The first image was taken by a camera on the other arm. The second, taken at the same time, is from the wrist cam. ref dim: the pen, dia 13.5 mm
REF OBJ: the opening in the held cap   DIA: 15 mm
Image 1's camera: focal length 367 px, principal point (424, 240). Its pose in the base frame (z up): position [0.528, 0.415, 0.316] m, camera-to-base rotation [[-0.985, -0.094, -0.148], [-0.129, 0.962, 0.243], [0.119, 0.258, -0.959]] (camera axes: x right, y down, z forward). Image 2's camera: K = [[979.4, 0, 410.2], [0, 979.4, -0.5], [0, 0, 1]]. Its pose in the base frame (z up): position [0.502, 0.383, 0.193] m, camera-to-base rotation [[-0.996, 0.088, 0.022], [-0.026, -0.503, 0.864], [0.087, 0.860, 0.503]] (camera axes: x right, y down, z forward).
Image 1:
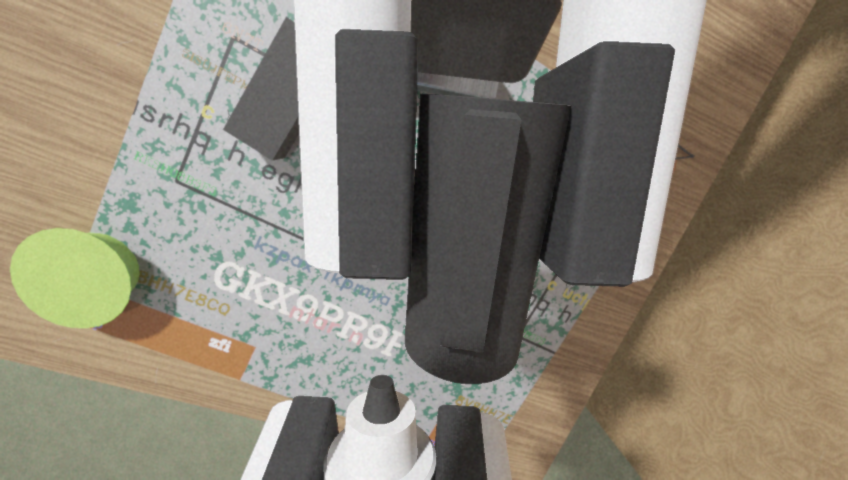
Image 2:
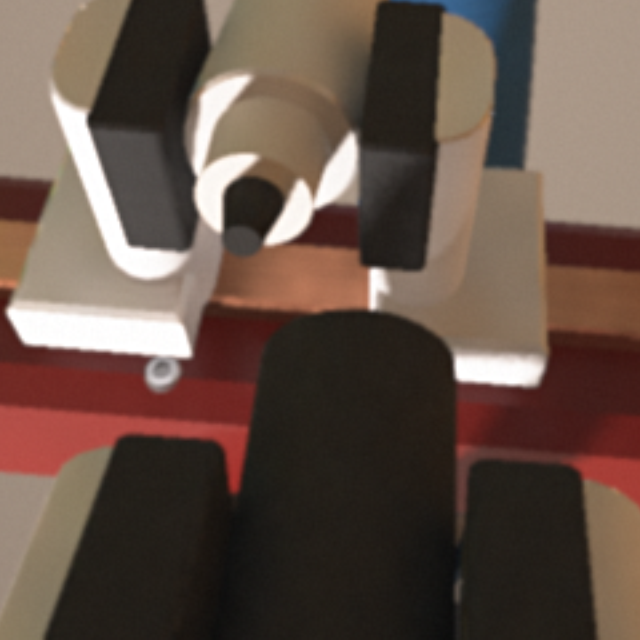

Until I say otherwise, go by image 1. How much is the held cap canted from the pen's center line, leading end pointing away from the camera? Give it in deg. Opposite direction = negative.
+8

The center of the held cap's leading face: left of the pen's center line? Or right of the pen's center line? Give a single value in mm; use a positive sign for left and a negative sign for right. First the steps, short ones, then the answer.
Leading end at (460, 344), pen at (381, 381)
Gap along the axis ≈ 10.1 mm
Pushed straight on, it lands at (456, 399)
Its miss has a component of 75.8 px right
Scale that way ≈ 5.92 px/mm
Offset = 75.8 / 5.92 = 12.8 mm
Final answer: -12.8

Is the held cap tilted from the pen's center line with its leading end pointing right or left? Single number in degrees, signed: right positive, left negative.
-2

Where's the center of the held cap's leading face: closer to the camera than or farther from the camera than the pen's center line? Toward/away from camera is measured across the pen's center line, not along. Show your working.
Image 1: leading end at (460, 344), pen at (381, 381)
Image 2: leading end at (359, 363), pen at (241, 241)
Let g be the gap along the axis, d the offset away from image 1's camera, and s the offset to the right in image 1
s ≈ 12.8 mm
In image 1 it looks 5.2 mm out along the axis: 0.82 g + 0.57 d - 0.07 s = 5.2
In image 2 it looks 7.6 mm out along the axis: 0.71 g - 0.68 d - 0.18 s = 7.6
Solving: g = 10.2 mm, d = -3.9 mm
Final answer: closer
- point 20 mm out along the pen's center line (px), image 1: (382, 272)
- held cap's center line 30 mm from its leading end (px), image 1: (486, 150)
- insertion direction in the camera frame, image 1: [-0.04, 0.97, 0.24]
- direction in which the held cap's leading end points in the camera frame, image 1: [-0.07, 0.92, 0.38]
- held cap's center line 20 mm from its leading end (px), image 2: (338, 606)
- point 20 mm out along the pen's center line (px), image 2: (187, 418)
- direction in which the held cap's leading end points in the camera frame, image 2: [0.03, -0.62, 0.79]
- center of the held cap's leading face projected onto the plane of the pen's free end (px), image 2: (370, 281)

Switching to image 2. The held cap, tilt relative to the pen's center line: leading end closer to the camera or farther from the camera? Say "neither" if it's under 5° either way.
closer

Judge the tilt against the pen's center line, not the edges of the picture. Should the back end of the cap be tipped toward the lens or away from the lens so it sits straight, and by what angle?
Toward the lens, 8°
